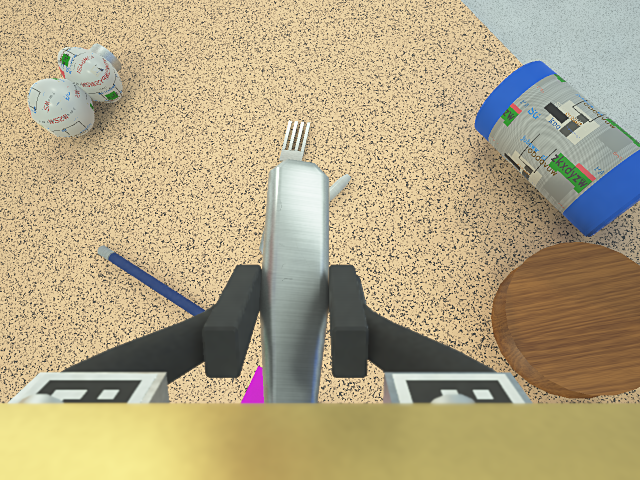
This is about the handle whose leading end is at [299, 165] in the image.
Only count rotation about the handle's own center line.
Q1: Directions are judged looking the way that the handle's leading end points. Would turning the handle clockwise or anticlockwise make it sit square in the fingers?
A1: Anticlockwise

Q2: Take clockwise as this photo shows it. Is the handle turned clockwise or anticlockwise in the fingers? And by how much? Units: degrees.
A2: Clockwise, 14°

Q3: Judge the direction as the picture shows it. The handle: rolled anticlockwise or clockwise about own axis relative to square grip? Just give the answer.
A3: Clockwise

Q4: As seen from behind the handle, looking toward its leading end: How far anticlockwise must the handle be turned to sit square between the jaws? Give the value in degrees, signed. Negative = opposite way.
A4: 14
